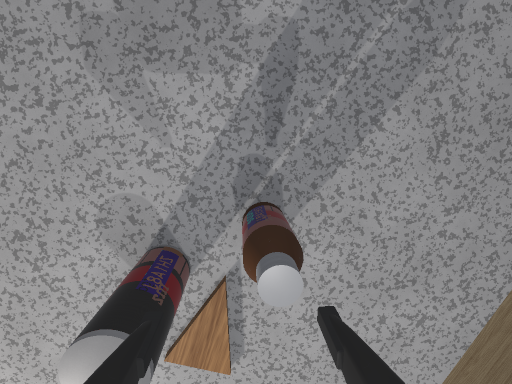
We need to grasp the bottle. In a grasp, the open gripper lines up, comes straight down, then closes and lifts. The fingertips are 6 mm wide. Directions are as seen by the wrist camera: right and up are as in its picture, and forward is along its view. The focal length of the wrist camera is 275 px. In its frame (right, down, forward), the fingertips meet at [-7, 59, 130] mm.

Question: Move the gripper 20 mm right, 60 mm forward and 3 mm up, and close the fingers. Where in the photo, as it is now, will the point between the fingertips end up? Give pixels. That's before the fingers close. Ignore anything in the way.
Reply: [275, 273]

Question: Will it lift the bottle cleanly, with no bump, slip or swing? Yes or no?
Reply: Yes
